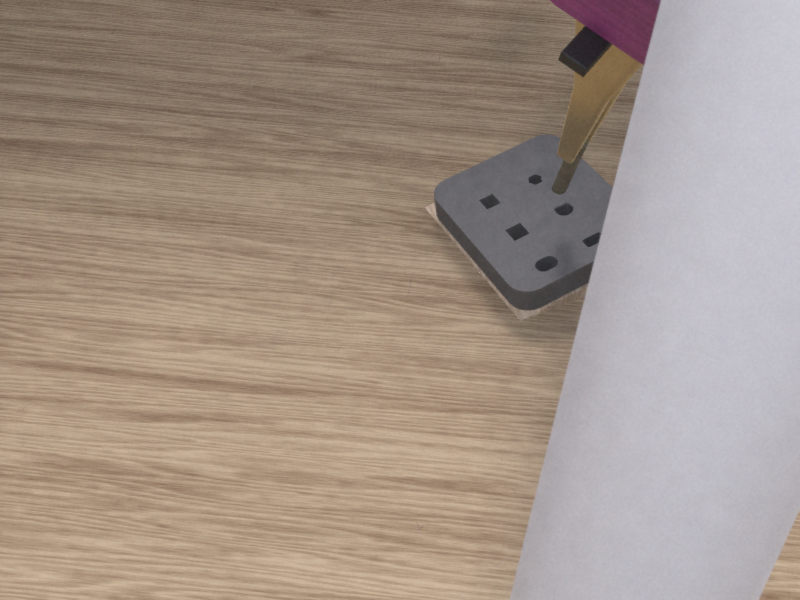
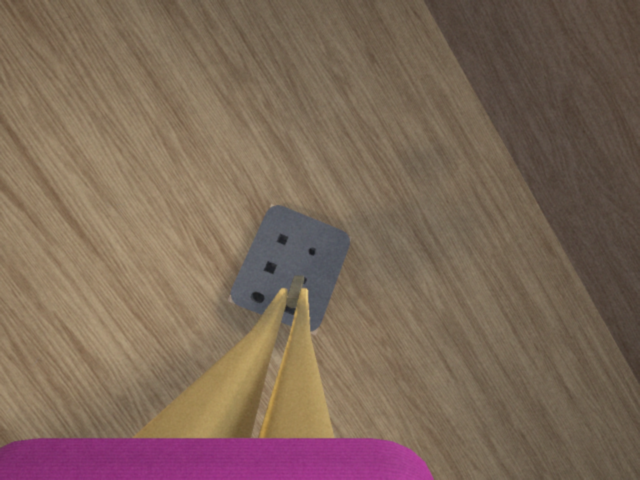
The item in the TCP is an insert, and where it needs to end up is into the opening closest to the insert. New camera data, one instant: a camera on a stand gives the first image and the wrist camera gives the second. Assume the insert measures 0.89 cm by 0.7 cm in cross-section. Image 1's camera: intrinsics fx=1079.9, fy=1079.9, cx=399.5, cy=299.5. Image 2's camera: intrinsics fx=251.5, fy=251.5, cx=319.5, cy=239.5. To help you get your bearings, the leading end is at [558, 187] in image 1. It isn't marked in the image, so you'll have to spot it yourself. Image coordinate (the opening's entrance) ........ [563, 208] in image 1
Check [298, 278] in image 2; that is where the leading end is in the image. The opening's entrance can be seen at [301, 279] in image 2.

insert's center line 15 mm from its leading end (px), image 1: [565, 173]
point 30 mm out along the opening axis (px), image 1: [563, 168]
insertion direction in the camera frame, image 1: [0.12, 0.64, 0.76]
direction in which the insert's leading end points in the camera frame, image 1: [-0.08, 0.38, 0.92]
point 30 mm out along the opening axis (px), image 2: [302, 279]
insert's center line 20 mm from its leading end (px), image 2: [296, 286]
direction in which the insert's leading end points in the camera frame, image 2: [0.00, -0.17, 0.99]
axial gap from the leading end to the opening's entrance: 18.3 mm
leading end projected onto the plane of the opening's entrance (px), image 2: [298, 278]
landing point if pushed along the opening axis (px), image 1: [559, 211]
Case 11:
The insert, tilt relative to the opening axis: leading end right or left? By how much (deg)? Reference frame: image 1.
12° left
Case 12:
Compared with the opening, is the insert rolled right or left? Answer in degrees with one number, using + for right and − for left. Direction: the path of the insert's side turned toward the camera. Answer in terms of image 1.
22
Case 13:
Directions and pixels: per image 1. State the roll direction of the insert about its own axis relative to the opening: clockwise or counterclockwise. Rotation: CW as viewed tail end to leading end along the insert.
counterclockwise
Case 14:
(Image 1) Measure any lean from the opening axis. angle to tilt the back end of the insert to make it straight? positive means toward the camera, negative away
-17°
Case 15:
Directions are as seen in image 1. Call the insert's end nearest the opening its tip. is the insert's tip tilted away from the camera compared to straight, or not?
yes
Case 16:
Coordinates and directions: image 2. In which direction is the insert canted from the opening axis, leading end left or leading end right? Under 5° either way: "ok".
right
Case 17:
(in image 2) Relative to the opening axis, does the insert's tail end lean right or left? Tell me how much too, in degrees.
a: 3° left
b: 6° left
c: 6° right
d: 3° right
b
